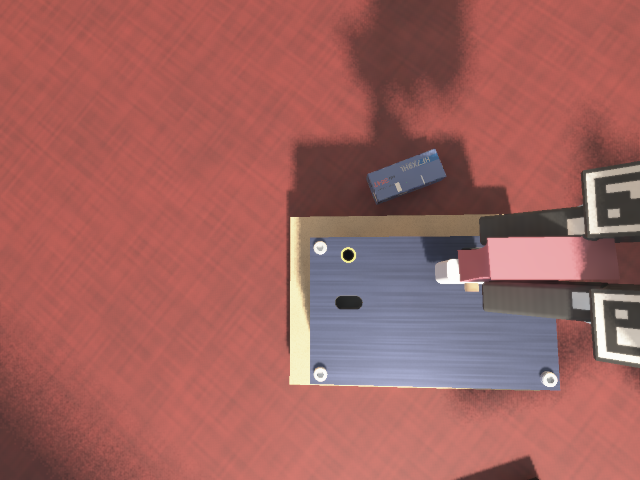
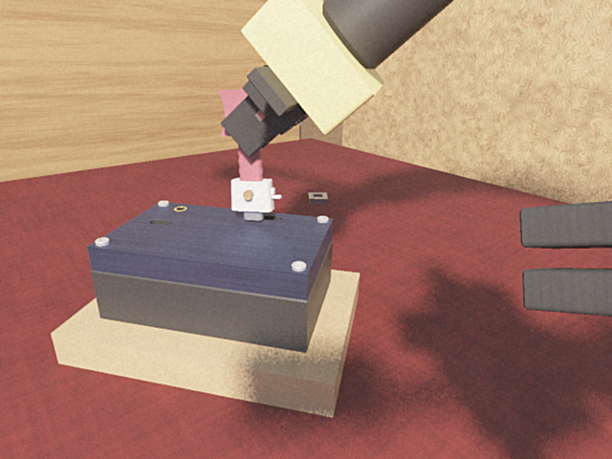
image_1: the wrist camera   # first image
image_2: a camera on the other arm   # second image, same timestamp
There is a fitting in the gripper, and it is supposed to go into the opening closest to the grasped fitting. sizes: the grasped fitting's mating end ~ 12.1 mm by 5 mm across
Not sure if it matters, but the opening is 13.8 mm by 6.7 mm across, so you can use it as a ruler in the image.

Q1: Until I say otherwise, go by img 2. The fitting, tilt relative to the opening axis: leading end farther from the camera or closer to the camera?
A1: closer
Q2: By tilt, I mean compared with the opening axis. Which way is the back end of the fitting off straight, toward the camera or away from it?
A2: Away from the camera, by 5°.
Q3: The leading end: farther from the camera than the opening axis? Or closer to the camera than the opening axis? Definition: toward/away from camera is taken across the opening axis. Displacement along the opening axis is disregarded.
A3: closer
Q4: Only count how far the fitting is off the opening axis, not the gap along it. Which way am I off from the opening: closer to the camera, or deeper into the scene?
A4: Closer to the camera.
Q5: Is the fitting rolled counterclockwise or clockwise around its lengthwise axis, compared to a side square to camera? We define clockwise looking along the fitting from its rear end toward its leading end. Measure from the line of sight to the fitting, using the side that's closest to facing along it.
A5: clockwise
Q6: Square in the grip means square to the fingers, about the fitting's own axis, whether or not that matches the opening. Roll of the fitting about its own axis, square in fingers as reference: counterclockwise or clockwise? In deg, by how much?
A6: 0°
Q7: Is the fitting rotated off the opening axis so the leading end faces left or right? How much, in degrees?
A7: right, 1°
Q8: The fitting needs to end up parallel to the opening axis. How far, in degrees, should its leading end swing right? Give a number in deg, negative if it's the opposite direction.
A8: -1
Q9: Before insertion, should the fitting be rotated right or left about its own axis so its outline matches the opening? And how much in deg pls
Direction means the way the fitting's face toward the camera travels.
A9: 0°
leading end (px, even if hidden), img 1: (458, 273)
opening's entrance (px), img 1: (473, 254)
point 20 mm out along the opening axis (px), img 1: (492, 253)
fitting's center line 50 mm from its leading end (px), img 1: (505, 265)
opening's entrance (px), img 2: (271, 218)
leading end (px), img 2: (253, 218)
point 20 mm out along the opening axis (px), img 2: (271, 187)
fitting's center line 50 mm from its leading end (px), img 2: (249, 136)
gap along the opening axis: 2 mm
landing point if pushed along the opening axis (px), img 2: (253, 222)
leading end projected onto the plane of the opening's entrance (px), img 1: (456, 273)
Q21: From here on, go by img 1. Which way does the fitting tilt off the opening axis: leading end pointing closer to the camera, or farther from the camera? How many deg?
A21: farther, 3°
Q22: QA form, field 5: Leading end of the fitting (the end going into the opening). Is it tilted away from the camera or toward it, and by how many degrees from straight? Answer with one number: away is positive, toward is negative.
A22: 3°
